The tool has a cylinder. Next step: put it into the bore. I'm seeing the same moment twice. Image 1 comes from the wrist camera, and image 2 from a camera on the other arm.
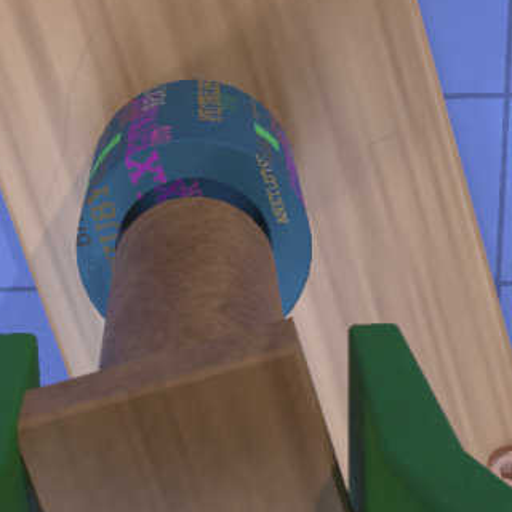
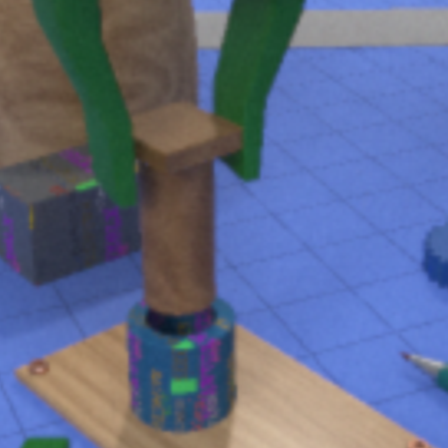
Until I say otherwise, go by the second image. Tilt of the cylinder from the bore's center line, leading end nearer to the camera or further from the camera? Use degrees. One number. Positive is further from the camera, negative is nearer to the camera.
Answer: 0
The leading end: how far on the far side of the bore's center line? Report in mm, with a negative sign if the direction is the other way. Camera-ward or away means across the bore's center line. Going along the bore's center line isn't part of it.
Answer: 0
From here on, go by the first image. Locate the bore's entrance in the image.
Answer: [194, 251]
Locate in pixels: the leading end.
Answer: [194, 273]
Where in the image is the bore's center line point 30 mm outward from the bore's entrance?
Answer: [194, 363]
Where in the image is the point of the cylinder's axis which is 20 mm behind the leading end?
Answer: [194, 349]
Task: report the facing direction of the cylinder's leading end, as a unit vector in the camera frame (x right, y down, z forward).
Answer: [0.01, -0.25, 0.97]
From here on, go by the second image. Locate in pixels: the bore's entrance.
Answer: [180, 316]
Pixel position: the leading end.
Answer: [180, 295]
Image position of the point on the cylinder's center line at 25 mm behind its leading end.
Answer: [177, 214]
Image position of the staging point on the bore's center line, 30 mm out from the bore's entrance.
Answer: [178, 220]
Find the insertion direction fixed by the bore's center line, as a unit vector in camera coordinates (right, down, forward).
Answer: [-0.01, 0.91, 0.42]
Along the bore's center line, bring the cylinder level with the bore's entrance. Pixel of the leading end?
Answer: [180, 316]
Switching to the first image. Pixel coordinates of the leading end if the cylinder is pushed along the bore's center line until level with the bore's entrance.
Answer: [194, 251]
